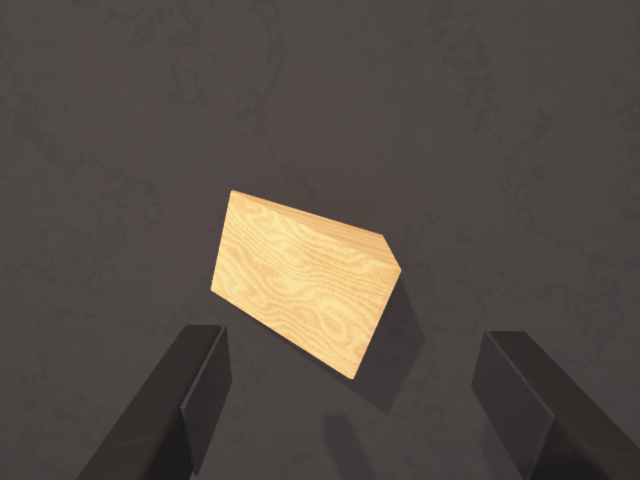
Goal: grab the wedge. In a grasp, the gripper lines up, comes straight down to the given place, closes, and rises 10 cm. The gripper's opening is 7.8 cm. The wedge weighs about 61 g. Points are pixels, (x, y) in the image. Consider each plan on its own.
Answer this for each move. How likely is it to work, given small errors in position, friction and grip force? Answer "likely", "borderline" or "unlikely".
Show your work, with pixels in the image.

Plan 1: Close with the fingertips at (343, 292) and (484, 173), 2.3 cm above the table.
Way in: a finger hits the wedge at (362, 328).
Answer: unlikely

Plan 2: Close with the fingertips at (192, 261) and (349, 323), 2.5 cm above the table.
Way in: a finger hits the wedge at (369, 329).
Answer: unlikely
